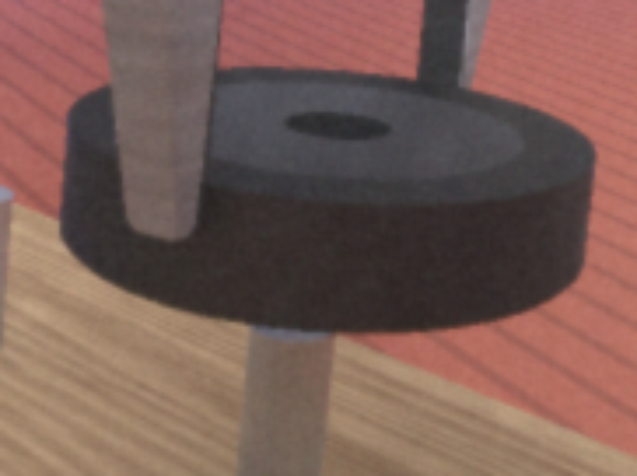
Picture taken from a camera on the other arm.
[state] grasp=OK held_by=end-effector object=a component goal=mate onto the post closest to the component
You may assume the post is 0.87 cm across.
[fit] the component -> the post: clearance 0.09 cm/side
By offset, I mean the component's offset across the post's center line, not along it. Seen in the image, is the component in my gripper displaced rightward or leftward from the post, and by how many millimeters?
Rightward, 2.6 mm

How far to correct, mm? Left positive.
2.6 mm

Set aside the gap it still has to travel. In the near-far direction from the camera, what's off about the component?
It's too near the camera.

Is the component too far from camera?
No
